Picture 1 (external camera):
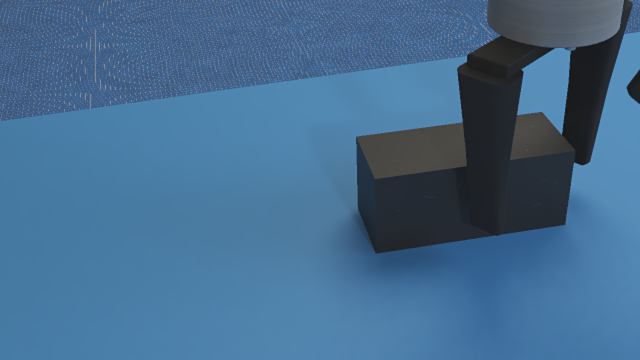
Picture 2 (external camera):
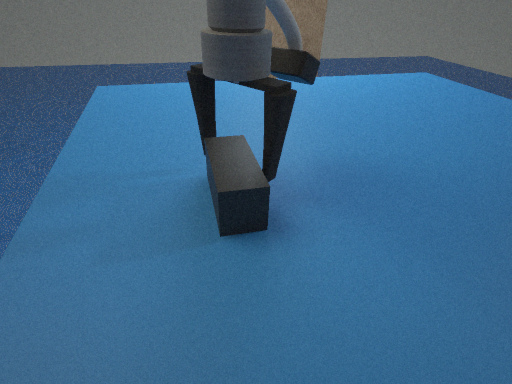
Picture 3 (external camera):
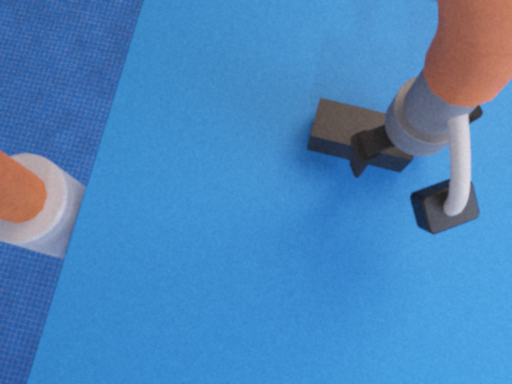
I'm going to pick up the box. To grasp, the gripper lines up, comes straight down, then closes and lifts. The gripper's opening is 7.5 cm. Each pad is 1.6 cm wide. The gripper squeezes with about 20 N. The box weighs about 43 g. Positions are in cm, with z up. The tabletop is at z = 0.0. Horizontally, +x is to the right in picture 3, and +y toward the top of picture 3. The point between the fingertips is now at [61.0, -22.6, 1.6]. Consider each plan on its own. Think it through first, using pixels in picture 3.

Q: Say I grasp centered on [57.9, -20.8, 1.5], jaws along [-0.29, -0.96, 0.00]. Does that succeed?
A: Open fingertips: [350, 174] and [368, 105]
Their height above the table: 1.5 cm
Way in: clear.
The fingers overlap it by 2.9 cm from their tips.
Width at the pads: 3.9 cm
Once gripped, the pads press on it head-on.
Weight: about 43 g
Center of mass: [361, 136], 0.1 cm horizontally from the middle of where it's gripped
The pads can hold that.
Answer: Yes

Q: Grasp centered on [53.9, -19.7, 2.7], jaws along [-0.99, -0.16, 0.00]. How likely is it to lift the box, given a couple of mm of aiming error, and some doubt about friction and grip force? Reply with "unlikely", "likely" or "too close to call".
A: Open fingertips: [283, 131] and [358, 119]
Their height above the table: 2.7 cm
Way in: a finger hits the box at [365, 119].
Answer: unlikely

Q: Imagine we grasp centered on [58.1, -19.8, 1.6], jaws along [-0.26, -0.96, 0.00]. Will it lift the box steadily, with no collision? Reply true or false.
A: Open fingertips: [353, 164] and [369, 96]
Their height above the table: 1.6 cm
Way in: clear.
The fingers overlap it by 2.8 cm from their tips.
Width at the pads: 3.9 cm
Once gripped, the pads press on it head-on.
Weight: about 43 g
Center of mass: [361, 136], 0.1 cm horizontally from the middle of where it's gripped
The pads can hold that.
Answer: true

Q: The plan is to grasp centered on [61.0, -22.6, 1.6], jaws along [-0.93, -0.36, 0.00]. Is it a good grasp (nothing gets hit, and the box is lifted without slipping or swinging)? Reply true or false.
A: Open fingertips: [357, 169] and [426, 143]
Their height above the table: 1.6 cm
Way in: clear.
The fingers overlap it by 2.8 cm from their tips.
They meet a corner or a slope.
That's too steep for friction to hold.
Answer: false

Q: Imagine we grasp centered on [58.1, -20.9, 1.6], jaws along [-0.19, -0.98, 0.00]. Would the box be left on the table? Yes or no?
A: Open fingertips: [356, 175] and [367, 105]
Their height above the table: 1.6 cm
Way in: clear.
The fingers overlap it by 2.8 cm from their tips.
Width at the pads: 4.0 cm
Once gripped, the pads press on it head-on.
Weight: about 43 g
Center of mass: [361, 136], 0.2 cm horizontally from the middle of where it's gripped
The pads can hold that.
Answer: No

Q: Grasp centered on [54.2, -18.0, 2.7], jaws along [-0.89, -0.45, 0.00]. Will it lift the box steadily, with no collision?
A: Open fingertips: [289, 125] and [356, 92]
Their height above the table: 2.7 cm
Way in: clear.
The fingers overlap it by 1.6 cm from their tips.
They meet a corner or a slope.
That's too steep for friction to hold.
Answer: No

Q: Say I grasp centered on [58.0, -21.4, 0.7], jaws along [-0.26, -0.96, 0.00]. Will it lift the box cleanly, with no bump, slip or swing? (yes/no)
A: Open fingertips: [351, 182] and [367, 114]
Their height above the table: 0.7 cm
Way in: clear.
The fingers overlap it by 3.6 cm from their tips.
Width at the pads: 3.9 cm
Once gripped, the pads press on it head-on.
Weight: about 43 g
Center of mass: [361, 136], 0.3 cm horizontally from the middle of where it's gripped
The pads can hold that.
Answer: yes
